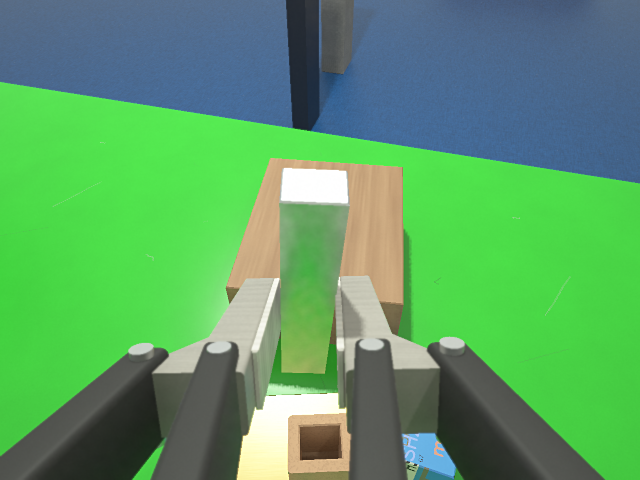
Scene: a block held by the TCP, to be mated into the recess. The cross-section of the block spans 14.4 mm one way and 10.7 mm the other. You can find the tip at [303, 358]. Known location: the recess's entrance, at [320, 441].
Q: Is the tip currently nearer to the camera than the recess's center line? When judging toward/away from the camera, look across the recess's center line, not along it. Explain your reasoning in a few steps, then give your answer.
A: Tip at [303, 358], recess at [320, 441]
Gap along the axis ≈ 61.4 mm
Pushed straight in, it lands at [307, 432]
Its miss has a component of 10.0 px further from the camera
Scale that way ≈ 2.33 px/mm
Offset = 10.0 / 2.33 = 4.3 mm
=> No
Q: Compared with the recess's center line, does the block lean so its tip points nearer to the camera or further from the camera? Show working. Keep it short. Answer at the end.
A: Tip at [303, 358]
50 mm back along its center line: [309, 270]
If it were straight, that would be at [297, 260]
The difference has a component of 10.2 px nearer to the camera
At about 2.84 px/mm, that's 10.2 / 2.84 = 3.6 mm
Its top leans asin(3.6 / 50) = 4° that way, so its tip points further from the camera
=> Further
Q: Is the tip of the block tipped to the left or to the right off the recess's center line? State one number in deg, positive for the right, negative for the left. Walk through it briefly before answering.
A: Tip at [303, 358]
50 mm back along its center line: [309, 270]
If it were straight, that would be at [297, 260]
The difference has a component of 11.2 px to the right
At about 3.81 px/mm, that's 11.2 / 3.81 = 2.9 mm
Its top leans asin(2.9 / 50) = 3° that way, so its tip points to the left
=> -3
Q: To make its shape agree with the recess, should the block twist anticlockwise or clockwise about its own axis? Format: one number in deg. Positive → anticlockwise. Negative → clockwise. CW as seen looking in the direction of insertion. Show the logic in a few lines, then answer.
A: Across its tip, its midline runs from [283, 358] to [323, 359]
Matched to the recess, that would run from [283, 358] to [323, 358]
So it's rolled about 2° clockwise
=> 2
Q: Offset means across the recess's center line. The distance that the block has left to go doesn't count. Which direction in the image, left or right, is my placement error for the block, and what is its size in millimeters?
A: Left, 5.3 mm
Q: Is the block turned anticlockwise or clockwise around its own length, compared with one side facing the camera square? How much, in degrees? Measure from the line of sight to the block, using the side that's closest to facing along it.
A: 2° anticlockwise
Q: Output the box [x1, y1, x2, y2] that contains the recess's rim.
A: [299, 424, 342, 459]
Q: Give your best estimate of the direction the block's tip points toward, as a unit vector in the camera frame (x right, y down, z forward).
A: [-0.06, 0.65, 0.75]
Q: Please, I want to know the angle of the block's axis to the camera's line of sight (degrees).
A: 26
